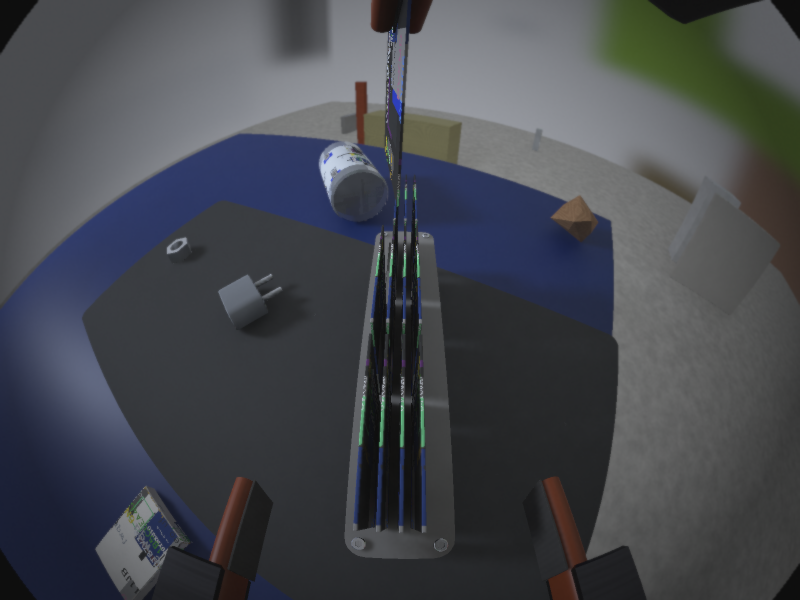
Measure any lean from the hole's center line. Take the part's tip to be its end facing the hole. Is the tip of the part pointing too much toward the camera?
No
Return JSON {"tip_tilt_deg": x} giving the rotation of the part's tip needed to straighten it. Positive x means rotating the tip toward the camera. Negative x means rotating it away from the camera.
{"tip_tilt_deg": 4}
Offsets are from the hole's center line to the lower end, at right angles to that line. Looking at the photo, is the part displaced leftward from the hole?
No
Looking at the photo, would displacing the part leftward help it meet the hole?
Yes
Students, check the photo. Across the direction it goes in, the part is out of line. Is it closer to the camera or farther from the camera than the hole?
Closer
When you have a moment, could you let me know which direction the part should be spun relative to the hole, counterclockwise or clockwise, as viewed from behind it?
Clockwise
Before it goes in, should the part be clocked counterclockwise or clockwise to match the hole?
clockwise
